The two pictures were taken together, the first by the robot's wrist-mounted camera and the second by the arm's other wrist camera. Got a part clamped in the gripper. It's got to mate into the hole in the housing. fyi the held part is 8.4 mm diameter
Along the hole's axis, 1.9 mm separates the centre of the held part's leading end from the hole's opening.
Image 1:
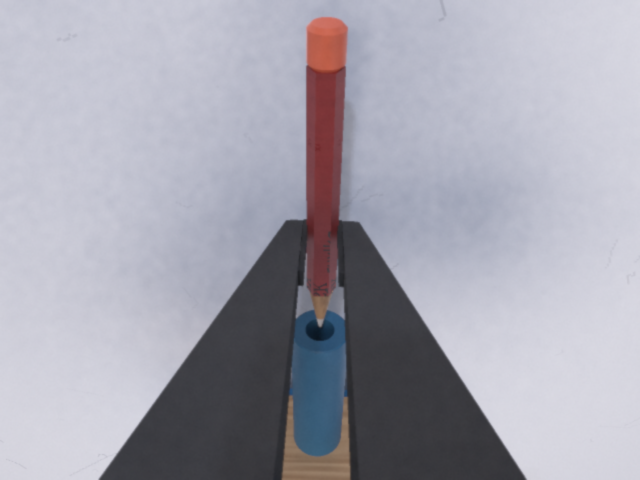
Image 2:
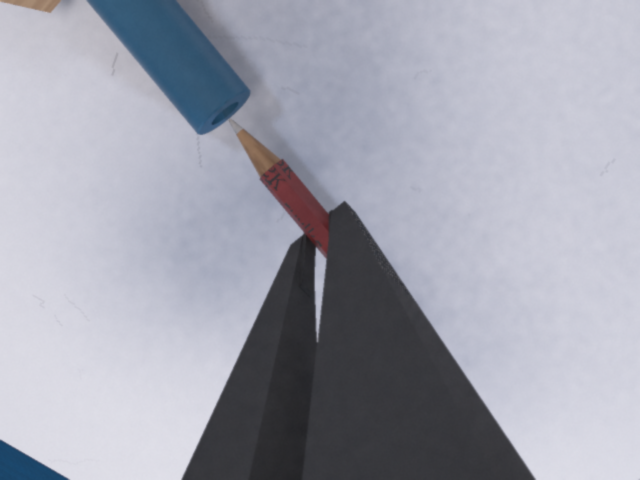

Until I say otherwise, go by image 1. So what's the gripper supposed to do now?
It's lined up and straight, so guide it straight in.
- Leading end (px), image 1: (320, 325)
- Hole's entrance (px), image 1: (319, 329)
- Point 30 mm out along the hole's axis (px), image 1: (321, 257)
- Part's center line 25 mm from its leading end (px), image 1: (321, 265)
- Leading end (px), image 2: (229, 119)
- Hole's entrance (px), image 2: (225, 113)
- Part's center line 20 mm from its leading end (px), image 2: (279, 179)
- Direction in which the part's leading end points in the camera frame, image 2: [-0.64, -0.77, -0.06]
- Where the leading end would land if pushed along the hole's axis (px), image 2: (224, 113)
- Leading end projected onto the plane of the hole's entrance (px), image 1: (320, 329)
